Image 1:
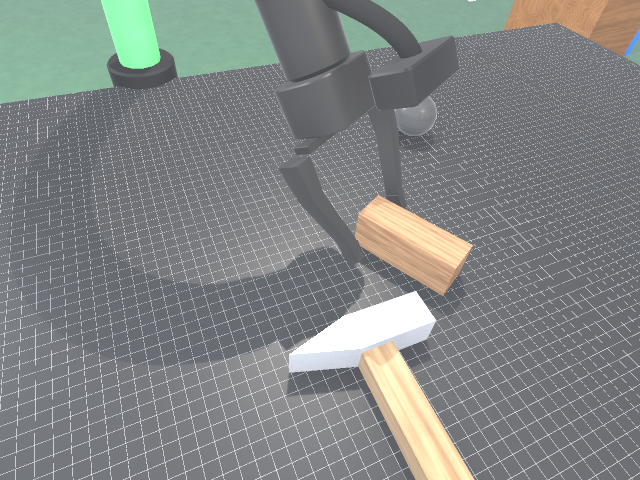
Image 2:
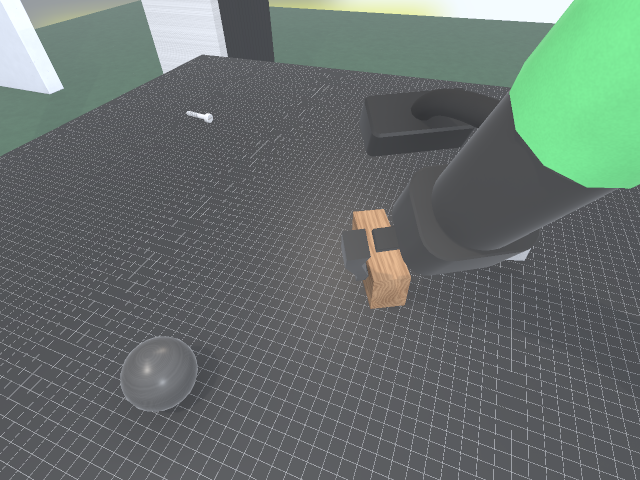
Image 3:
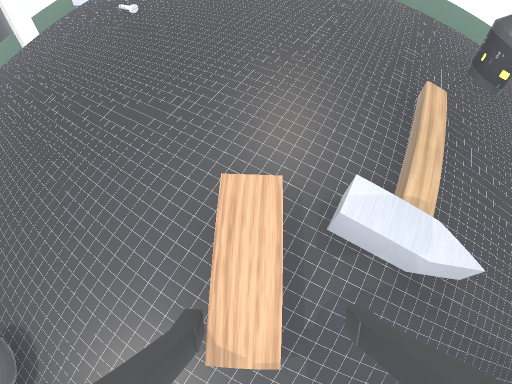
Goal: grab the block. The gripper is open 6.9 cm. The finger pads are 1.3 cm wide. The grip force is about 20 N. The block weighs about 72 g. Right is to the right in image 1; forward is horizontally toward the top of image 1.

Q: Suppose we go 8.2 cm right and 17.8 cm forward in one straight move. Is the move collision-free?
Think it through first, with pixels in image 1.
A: Path of the gripper's tip: (378, 232) to (432, 124)
Height above the table: 2.8 cm to 2.8 cm
After 3.4 cm, a finger hits the block at (377, 229).
Answer: No
